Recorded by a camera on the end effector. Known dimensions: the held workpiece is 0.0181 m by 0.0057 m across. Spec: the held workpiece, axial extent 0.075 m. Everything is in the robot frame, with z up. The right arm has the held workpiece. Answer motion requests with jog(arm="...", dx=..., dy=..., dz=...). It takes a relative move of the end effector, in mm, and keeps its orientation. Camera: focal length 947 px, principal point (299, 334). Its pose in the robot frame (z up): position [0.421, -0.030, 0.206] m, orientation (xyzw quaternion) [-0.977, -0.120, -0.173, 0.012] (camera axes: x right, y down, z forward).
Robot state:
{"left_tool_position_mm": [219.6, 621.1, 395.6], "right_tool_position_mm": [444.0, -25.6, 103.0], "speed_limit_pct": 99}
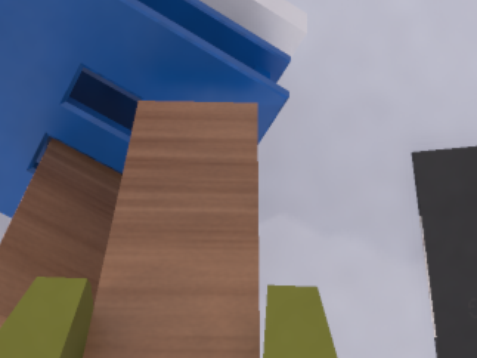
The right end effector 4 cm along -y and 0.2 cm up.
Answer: jog(arm="right", dx=0.0, dy=-40.0, dz=2.0)

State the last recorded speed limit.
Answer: 99%

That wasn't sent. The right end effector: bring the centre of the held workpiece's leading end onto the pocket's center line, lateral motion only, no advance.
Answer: jog(arm="right", dx=-10.0, dy=-5.1, dz=-6.1)
